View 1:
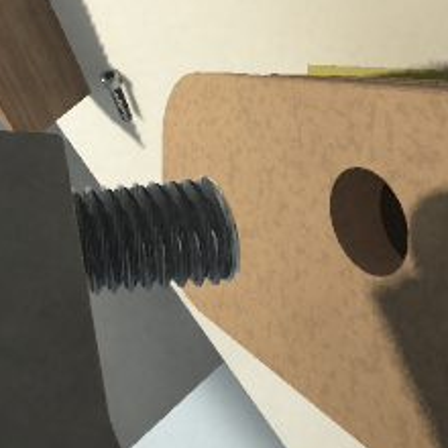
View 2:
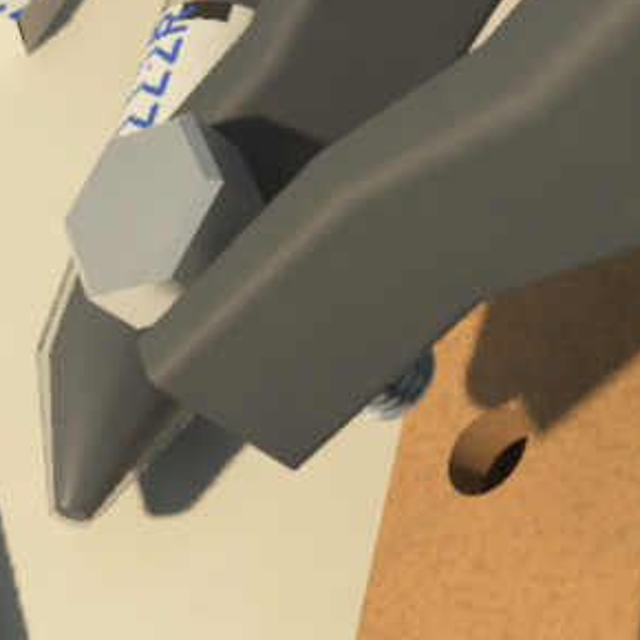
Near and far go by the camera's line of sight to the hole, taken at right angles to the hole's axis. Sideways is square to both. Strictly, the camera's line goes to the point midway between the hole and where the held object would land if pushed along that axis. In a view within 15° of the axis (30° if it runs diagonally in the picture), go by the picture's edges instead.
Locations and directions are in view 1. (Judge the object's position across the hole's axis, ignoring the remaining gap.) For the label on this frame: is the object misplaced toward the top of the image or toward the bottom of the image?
Bottom

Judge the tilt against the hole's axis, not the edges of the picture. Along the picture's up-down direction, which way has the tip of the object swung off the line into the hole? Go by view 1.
Upward

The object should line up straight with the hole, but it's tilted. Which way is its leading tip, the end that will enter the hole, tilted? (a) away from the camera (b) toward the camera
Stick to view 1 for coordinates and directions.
b

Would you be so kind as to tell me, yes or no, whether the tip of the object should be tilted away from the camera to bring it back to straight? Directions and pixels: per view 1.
Yes
